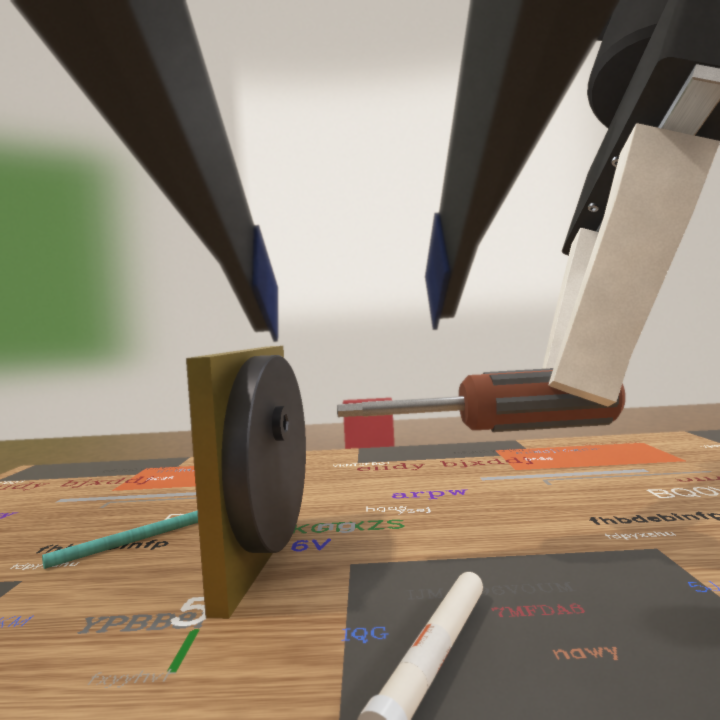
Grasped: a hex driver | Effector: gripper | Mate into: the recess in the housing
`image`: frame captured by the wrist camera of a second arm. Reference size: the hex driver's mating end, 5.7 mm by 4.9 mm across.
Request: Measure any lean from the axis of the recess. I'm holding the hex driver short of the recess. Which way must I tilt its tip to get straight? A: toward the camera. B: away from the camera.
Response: B
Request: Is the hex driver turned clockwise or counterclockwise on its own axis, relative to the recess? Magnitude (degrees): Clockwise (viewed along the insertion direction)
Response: Can't tell exactly from this view: somewhere between 13 deg clockwise and 20 deg counterclockwise. A closer look or another angle would help.
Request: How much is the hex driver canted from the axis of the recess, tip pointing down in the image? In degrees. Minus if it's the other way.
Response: 2
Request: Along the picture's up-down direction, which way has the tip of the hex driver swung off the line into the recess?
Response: Downward
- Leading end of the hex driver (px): (337, 410)
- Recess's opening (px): (285, 423)
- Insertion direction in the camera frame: [-0.99, 0.04, 0.12]
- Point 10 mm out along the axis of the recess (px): (310, 422)
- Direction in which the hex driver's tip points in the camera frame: [-1.00, 0.06, -0.04]
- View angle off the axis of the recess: 73 deg
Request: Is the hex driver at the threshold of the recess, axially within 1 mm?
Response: No
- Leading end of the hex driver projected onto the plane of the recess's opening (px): (285, 412)
